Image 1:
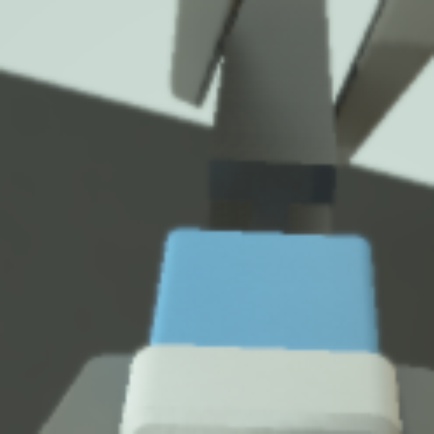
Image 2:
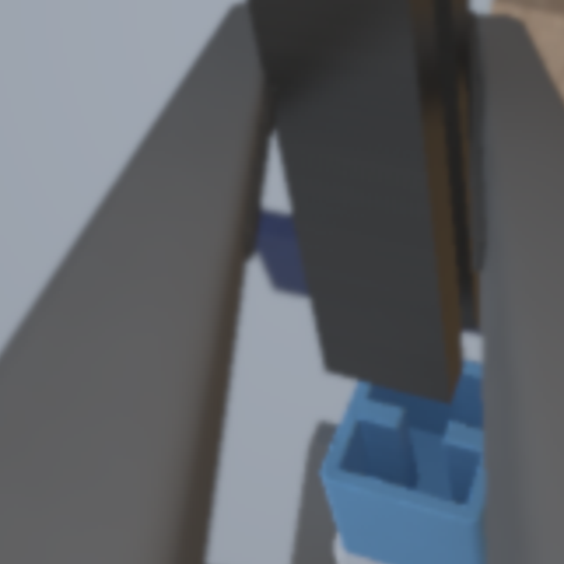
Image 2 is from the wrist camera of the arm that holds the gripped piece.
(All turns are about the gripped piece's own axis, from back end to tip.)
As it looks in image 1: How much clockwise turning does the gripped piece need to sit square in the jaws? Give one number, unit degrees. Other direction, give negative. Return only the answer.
19

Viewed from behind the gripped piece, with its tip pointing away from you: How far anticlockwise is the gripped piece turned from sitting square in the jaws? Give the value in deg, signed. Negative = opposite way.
-19

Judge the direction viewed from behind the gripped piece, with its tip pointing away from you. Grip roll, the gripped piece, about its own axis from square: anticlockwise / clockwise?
clockwise
